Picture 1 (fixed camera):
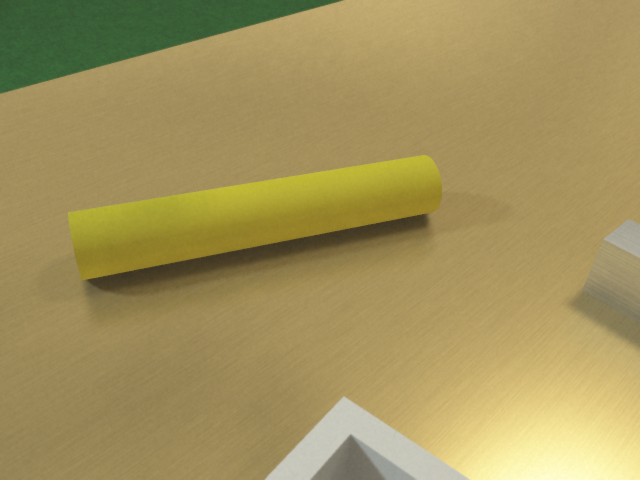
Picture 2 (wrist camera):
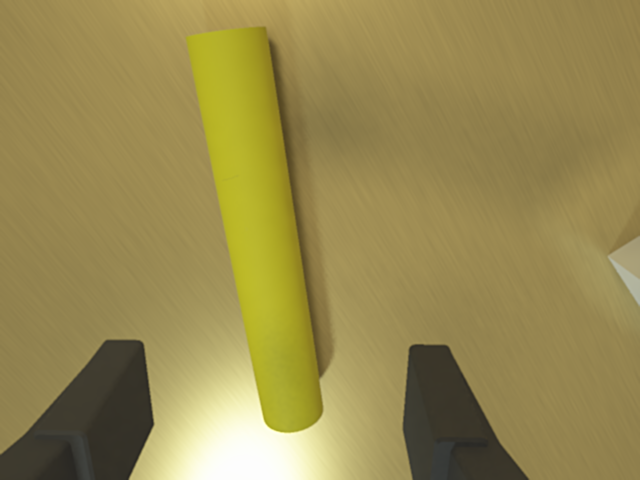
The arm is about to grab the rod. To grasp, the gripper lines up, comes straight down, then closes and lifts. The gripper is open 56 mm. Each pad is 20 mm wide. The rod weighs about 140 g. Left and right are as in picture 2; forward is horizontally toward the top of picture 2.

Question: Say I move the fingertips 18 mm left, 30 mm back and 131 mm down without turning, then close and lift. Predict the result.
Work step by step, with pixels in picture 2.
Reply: Open fingertips: (208, 268) and (324, 270)
Their height above the table: 11 mm
Way in: clear.
The fingers overlap it by 22 mm from their tips.
Width at the pads: 34 mm
Once gripped, the pads press on it about 5° from head-on.
Weight: about 140 g
Center of mass: (264, 247), 14 mm horizontally from the middle of where it's gripped
The pads can hold that.
Answer: It's held firmly, and lifts cleanly.

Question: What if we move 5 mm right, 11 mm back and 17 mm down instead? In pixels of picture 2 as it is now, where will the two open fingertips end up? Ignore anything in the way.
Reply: (196, 380) and (413, 383)

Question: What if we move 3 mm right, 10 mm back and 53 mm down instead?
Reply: (215, 308) and (387, 310)

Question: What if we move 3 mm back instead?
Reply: (151, 395) and (404, 399)

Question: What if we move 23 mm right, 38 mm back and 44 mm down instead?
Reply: (277, 401) and (449, 404)
